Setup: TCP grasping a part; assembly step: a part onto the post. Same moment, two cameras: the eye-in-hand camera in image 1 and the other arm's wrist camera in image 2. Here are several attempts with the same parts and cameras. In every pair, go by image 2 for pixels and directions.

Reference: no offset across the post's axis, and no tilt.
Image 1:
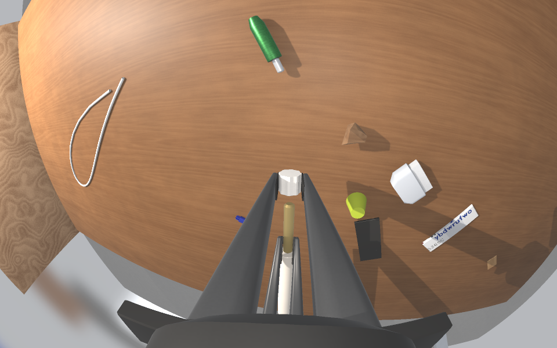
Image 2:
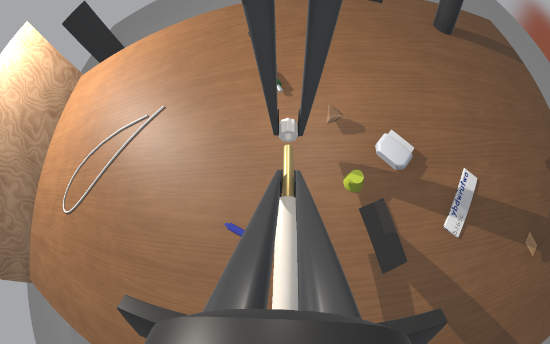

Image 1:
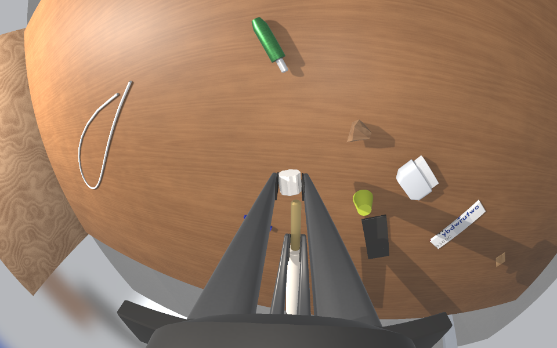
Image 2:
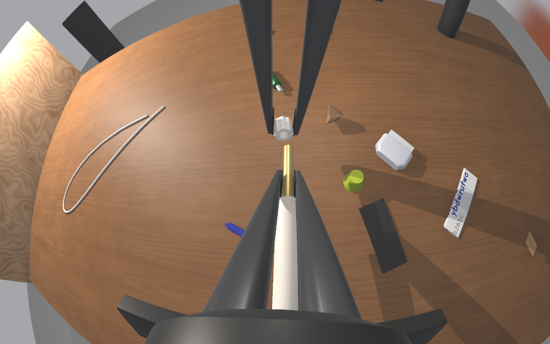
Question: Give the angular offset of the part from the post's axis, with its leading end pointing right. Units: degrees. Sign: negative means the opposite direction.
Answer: 5.6

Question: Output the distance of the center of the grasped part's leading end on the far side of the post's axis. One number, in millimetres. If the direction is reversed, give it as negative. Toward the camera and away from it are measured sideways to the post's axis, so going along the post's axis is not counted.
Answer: -3

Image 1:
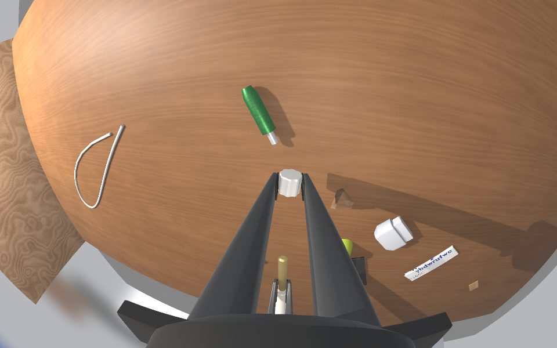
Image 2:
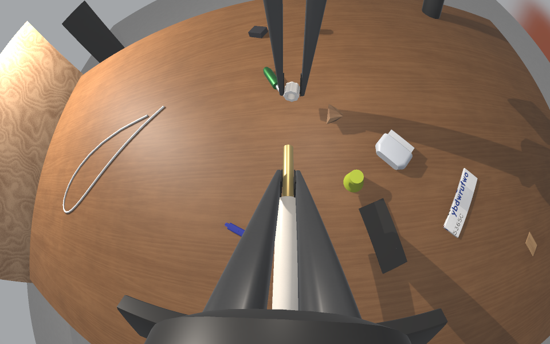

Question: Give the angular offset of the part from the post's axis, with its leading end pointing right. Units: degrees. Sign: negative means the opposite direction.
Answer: -6.9

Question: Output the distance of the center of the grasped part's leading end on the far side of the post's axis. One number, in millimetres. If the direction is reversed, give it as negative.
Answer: 2

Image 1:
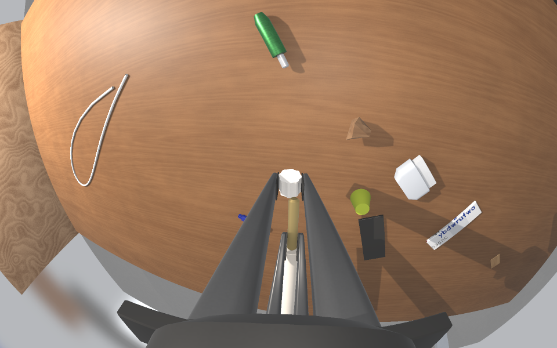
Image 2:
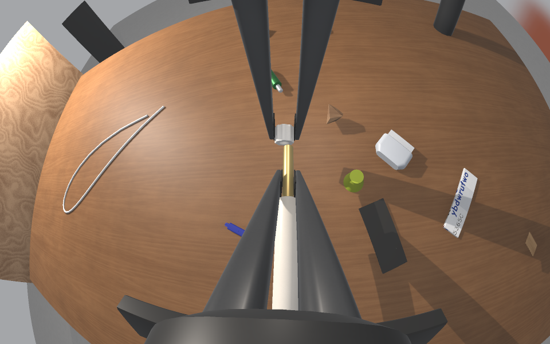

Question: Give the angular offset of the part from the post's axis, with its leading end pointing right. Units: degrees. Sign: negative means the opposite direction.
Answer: 0.5

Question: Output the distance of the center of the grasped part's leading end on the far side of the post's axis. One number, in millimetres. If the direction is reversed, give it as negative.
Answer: 3

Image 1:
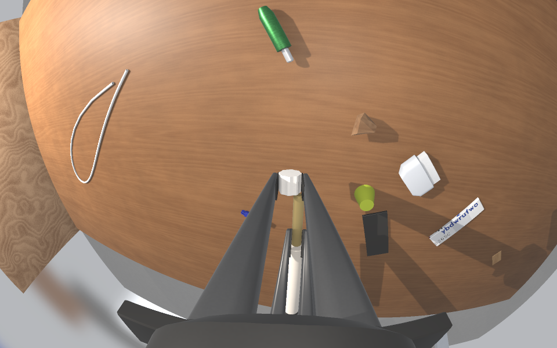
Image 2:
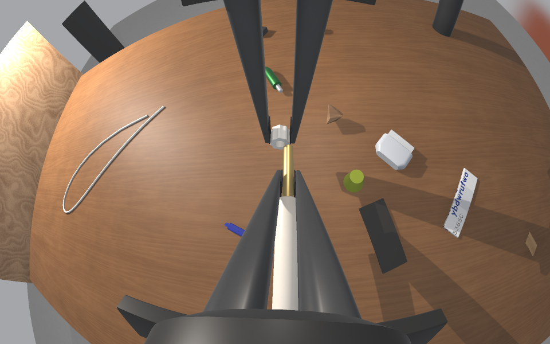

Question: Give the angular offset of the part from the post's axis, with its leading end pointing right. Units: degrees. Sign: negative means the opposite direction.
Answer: 0.3

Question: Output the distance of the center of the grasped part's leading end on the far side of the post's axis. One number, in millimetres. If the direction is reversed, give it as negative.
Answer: 0

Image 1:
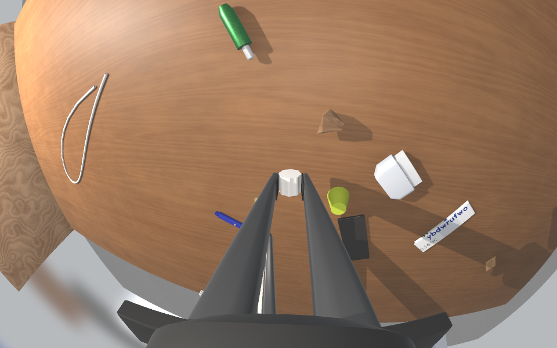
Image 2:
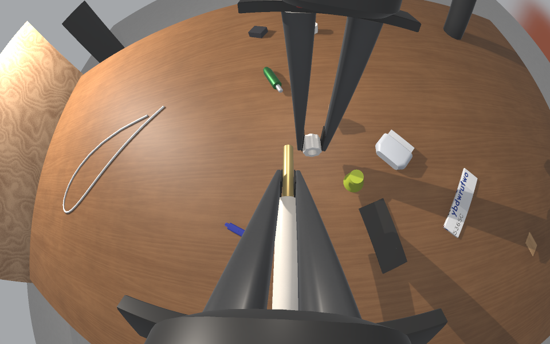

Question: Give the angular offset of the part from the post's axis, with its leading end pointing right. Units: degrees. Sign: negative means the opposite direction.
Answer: 1.7

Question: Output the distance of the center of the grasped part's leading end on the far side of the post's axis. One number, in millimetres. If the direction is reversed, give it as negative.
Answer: 11
